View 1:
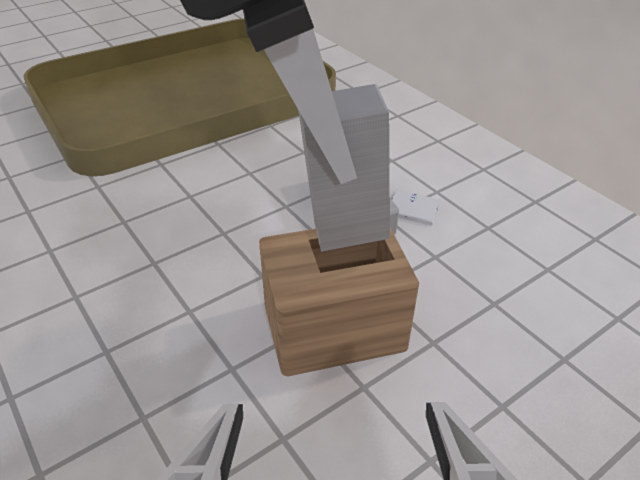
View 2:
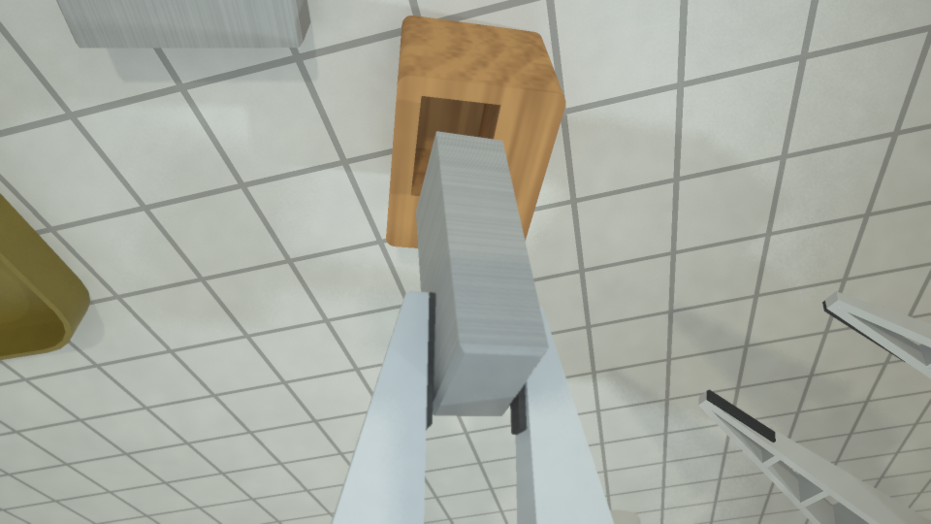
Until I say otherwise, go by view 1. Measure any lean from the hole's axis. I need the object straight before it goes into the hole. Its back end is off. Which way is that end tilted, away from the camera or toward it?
Toward the camera.
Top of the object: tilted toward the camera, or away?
Toward
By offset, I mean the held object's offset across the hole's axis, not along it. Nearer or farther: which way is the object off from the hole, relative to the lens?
Nearer
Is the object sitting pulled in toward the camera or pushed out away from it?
Pulled in toward the camera, 0.6 mm.
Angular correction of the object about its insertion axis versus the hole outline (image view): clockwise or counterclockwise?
counterclockwise
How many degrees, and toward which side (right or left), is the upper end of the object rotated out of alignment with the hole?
5° to the left
